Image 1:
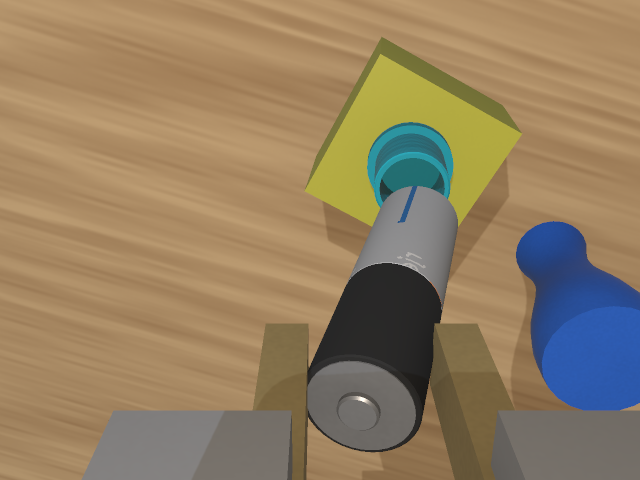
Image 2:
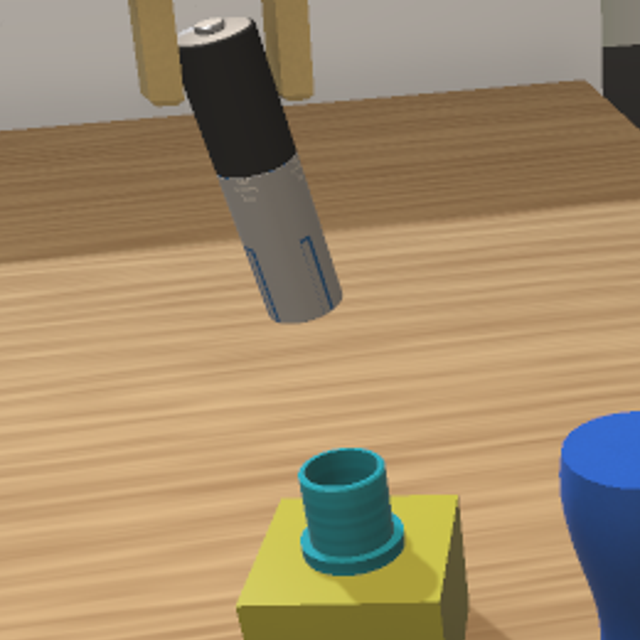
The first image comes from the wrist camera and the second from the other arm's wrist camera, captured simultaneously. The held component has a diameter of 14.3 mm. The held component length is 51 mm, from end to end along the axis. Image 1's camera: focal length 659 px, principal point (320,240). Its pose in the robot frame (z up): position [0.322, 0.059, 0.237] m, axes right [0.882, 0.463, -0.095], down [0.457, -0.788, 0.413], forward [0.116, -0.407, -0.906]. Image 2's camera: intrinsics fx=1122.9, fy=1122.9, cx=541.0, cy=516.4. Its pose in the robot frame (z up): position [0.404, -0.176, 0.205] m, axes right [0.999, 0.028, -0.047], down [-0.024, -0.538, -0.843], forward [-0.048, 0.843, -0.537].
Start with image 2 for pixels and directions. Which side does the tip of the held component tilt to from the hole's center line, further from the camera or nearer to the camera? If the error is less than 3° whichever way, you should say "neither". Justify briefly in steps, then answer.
If it were straight, the held component would be seen about 69° from end-on
It's seen about 64° from end-on
Its back end leans 69 - 64 = 5° nearer to the camera, so its tip points further from the camera
=> further

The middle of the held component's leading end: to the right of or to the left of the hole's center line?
left

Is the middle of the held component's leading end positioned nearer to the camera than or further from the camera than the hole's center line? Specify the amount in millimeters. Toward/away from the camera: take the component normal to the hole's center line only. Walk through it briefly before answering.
Image 2: tip at (306,305), hole at (341,467)
Image 1: tip at (417,222), hole at (412,189)
Let g be the gap along the axis, d the offset away from image 2's camera, and s the offset to the right in image 2
s ≈ -1.5 mm
In image 2 it looks 31.0 mm out along the axis: 0.88 g + 0.48 d = 31.0
In image 1 it looks 6.0 mm out along the axis: 0.34 g - 0.88 d + 0.34 s = 6.0
Solving: g = 32.4 mm, d = 5.1 mm
=> further, 5.1 mm
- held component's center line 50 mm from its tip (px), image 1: (359,407)
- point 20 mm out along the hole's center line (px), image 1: (415,223)
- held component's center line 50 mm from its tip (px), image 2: (211,31)
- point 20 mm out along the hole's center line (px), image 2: (326,376)
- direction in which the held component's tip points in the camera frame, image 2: [0.17, 0.76, 0.63]
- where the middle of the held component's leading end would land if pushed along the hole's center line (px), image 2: (331,456)
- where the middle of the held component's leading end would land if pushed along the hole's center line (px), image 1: (412,165)

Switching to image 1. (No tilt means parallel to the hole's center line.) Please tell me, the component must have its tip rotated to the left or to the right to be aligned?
To the left.

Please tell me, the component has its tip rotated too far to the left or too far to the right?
Too far to the right.
